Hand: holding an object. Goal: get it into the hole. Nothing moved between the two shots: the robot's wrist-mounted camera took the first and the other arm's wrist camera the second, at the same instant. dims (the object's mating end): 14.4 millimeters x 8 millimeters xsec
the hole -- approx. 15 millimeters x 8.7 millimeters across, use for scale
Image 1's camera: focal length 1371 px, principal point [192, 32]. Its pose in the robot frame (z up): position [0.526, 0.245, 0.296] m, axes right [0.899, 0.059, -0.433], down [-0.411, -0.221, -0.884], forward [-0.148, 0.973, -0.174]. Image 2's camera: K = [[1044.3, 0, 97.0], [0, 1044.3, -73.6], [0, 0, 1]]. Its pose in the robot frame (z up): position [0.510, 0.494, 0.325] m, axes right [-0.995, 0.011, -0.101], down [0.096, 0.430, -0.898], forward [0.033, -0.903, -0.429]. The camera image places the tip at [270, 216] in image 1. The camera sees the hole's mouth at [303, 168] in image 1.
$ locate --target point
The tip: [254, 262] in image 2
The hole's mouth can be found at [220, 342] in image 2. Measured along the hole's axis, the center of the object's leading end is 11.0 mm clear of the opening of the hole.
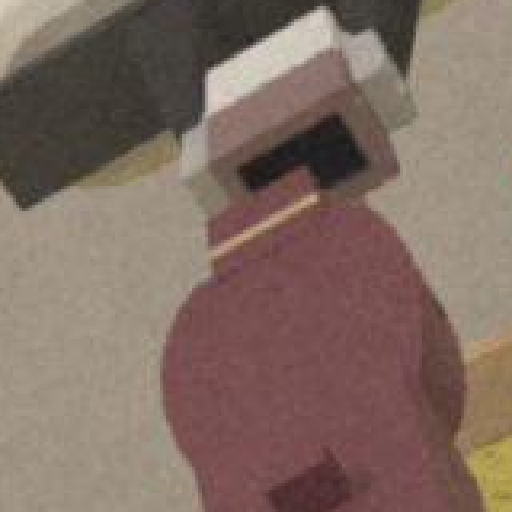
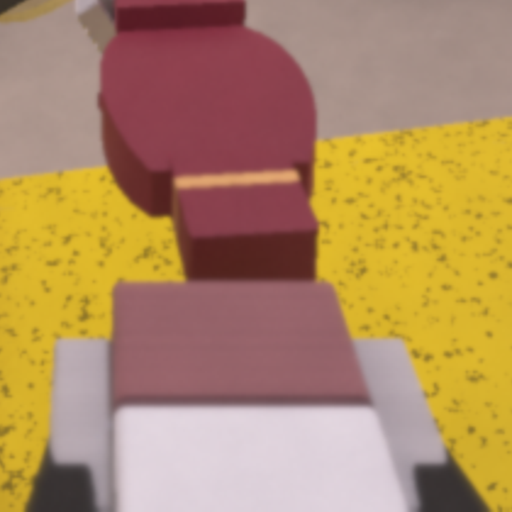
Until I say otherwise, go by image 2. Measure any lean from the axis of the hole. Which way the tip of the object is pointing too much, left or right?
It points too much to the right.
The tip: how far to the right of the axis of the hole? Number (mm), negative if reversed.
+5
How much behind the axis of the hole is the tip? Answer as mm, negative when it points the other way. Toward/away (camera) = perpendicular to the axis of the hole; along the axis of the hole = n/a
0
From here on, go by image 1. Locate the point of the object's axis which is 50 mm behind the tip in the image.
[329, 446]
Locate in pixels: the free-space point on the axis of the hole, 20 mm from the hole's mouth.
[314, 238]
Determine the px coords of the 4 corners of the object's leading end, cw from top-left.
[208, 219], [303, 165], [332, 213], [238, 266]
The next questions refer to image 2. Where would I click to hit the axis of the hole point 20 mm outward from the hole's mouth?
[201, 223]
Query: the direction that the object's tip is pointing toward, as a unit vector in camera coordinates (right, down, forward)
[0.07, 0.32, -0.94]
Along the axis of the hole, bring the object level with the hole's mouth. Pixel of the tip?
[270, 332]
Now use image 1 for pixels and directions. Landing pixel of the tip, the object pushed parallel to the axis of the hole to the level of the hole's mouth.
[266, 179]
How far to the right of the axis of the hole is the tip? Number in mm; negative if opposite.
-5
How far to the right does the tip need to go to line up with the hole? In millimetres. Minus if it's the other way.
+5
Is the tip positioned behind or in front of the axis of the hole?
Behind
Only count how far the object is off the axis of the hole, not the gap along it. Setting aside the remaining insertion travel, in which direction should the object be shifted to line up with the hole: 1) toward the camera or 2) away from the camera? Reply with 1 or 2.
1
